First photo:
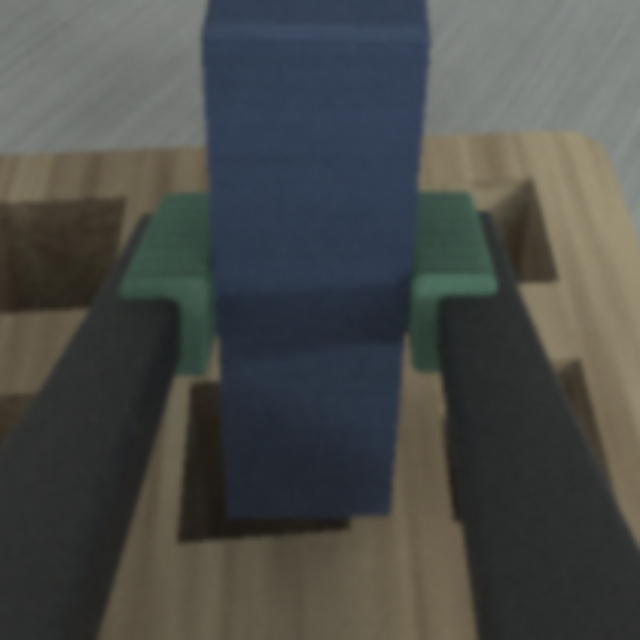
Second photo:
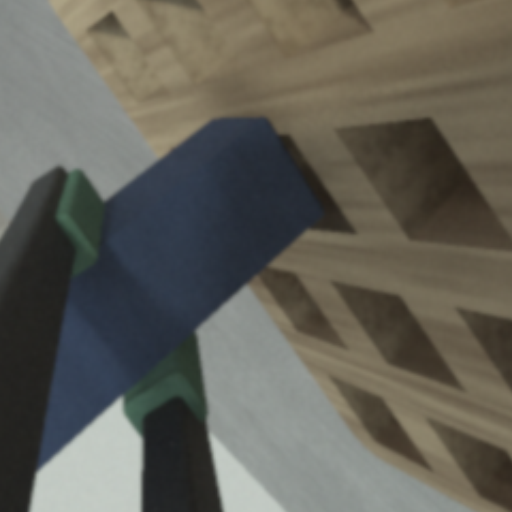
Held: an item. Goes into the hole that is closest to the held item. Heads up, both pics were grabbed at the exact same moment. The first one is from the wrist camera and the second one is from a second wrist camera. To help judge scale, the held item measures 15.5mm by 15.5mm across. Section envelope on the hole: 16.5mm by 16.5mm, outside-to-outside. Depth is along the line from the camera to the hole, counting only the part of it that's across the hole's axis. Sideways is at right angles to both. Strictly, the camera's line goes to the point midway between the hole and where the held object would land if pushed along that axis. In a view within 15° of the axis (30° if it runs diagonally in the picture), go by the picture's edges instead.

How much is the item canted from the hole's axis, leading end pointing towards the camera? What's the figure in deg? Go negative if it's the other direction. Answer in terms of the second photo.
1.7

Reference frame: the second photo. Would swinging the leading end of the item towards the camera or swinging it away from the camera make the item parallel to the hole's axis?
Away

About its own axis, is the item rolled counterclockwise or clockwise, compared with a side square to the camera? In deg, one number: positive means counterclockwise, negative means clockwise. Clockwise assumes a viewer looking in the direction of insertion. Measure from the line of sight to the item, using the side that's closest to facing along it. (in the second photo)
-19.9

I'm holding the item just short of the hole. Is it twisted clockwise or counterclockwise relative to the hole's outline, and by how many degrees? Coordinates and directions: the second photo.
Clockwise, 3.2 degrees.

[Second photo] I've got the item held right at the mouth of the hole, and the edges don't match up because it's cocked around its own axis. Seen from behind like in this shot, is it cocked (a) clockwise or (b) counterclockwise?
a

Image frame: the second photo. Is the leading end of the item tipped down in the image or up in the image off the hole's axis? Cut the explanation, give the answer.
Down

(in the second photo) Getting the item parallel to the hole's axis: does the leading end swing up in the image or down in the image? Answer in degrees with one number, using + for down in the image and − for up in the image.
-2.2
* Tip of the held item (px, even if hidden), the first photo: (312, 444)
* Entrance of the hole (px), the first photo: (265, 452)
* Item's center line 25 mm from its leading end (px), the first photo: (314, 278)
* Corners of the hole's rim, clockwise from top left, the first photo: (190, 382), (342, 372), (350, 530), (176, 543)
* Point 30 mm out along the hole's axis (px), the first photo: (251, 259)
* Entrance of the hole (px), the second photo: (291, 184)
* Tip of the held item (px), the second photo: (269, 160)
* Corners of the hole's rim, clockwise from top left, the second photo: (232, 140), (289, 133), (358, 235), (293, 227)
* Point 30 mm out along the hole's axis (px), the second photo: (130, 334)
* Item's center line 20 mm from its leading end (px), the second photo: (159, 250)
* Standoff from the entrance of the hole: 0.6 mm
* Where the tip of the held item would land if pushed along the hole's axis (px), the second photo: (272, 157)
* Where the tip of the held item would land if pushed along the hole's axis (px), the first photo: (312, 447)
